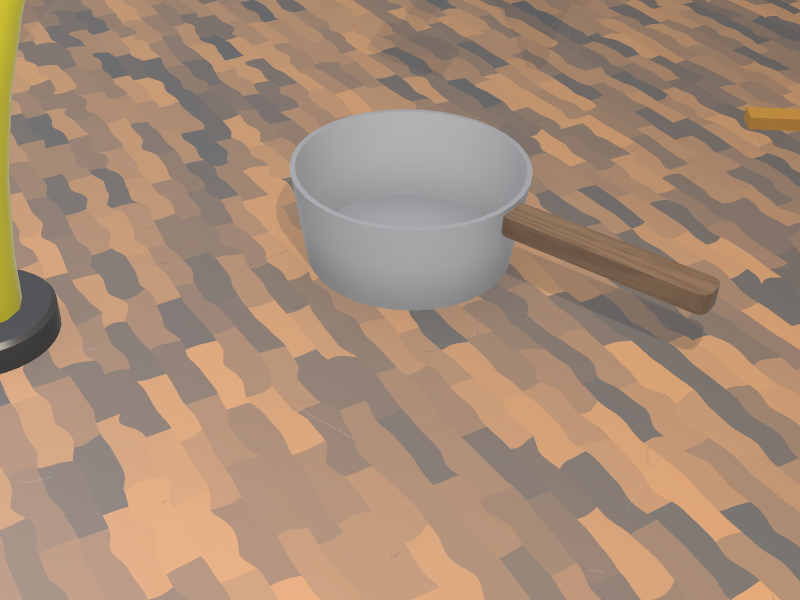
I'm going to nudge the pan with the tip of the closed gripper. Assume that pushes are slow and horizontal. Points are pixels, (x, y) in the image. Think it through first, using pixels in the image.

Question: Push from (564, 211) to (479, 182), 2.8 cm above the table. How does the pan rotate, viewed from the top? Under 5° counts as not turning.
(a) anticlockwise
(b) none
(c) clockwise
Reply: Center of mass: (418, 222)
Looking along the push, its line passes 6.8 cm right of the center of mass.
Pushing on the right turns it counterclockwise.
Answer: a
